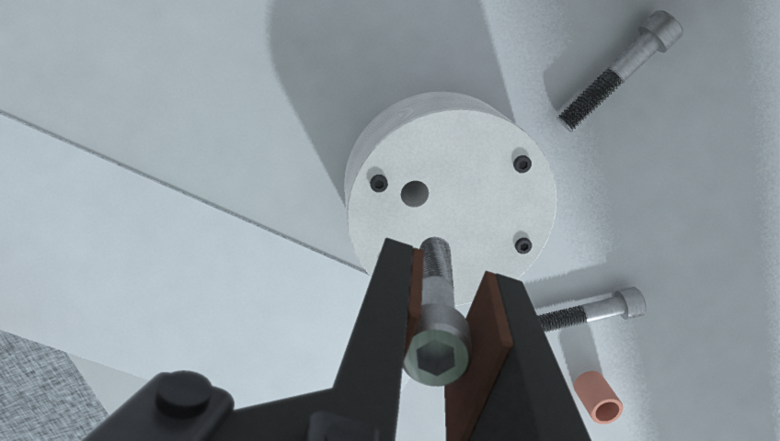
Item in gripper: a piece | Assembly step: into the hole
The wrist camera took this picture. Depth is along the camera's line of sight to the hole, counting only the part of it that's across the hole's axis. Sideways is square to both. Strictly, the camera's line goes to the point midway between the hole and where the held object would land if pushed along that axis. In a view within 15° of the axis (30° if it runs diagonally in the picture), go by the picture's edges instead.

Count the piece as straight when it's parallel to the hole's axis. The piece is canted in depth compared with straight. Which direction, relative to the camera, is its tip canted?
Away from the camera
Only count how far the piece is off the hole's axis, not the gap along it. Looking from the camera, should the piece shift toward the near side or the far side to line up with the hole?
Far side
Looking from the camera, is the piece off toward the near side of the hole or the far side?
Near side
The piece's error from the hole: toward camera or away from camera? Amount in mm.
Toward camera, 0.8 mm.
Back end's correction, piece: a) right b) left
a
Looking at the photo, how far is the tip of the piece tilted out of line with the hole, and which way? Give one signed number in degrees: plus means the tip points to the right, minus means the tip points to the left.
8°
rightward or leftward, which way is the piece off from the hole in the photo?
leftward
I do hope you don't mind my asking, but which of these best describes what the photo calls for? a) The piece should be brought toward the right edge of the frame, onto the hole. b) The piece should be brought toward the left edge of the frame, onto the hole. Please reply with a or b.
a
